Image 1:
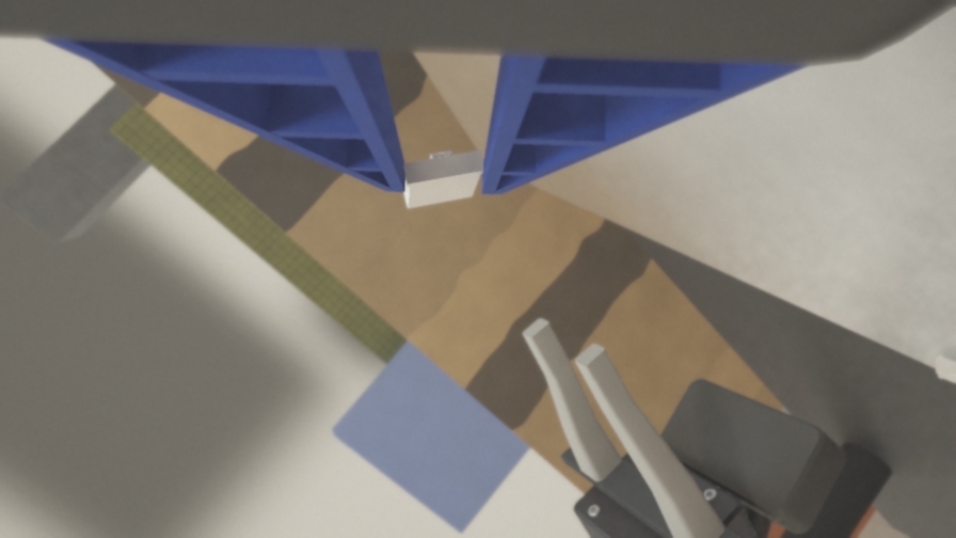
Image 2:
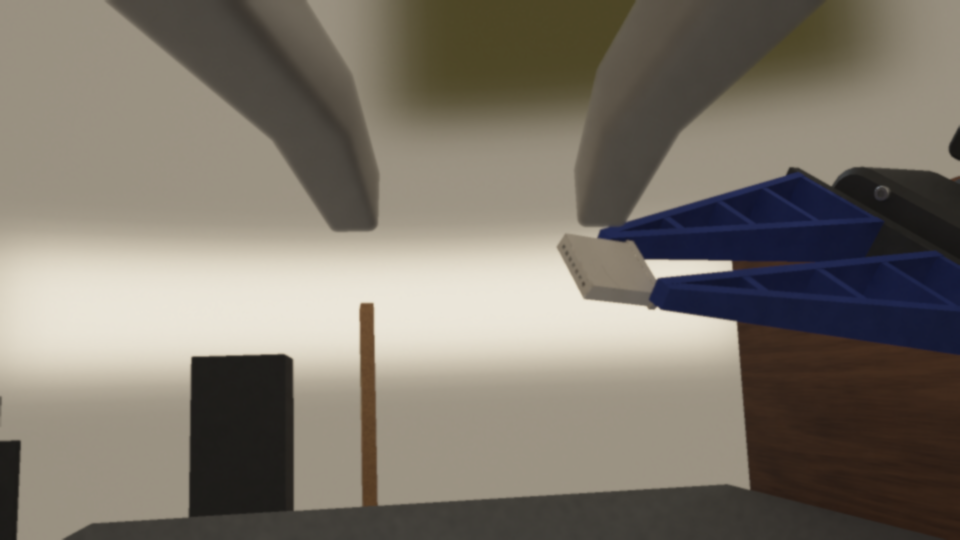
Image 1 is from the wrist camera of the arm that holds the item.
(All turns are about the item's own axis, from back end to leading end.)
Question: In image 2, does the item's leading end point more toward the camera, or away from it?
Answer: toward
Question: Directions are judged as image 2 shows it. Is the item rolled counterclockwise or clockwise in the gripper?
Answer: clockwise
